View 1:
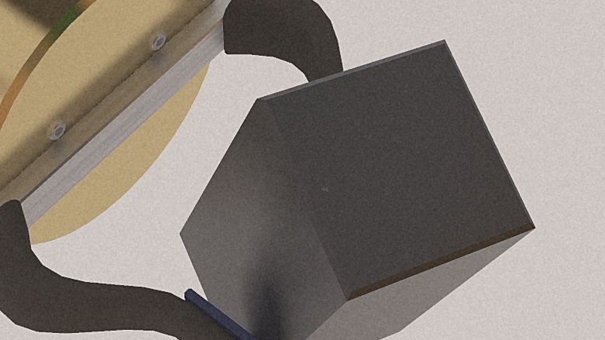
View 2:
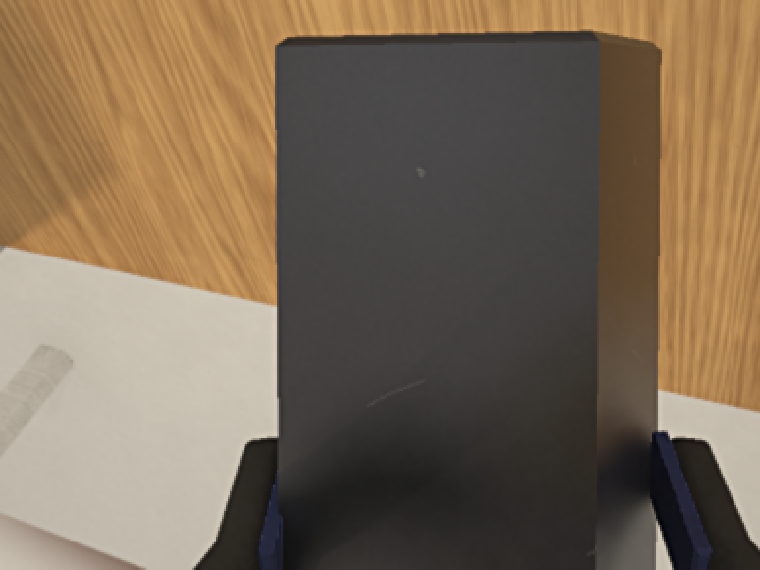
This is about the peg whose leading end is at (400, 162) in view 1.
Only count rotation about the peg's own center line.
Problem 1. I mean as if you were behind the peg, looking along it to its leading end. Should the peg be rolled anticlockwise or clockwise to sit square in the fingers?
clockwise
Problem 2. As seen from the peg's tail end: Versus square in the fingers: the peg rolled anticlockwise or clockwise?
anticlockwise
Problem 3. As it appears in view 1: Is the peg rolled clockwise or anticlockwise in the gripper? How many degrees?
clockwise, 24.5 degrees
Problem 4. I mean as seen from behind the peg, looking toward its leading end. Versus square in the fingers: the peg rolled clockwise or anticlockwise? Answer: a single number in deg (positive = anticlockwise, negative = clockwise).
24.5
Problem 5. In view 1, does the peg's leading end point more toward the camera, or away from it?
toward
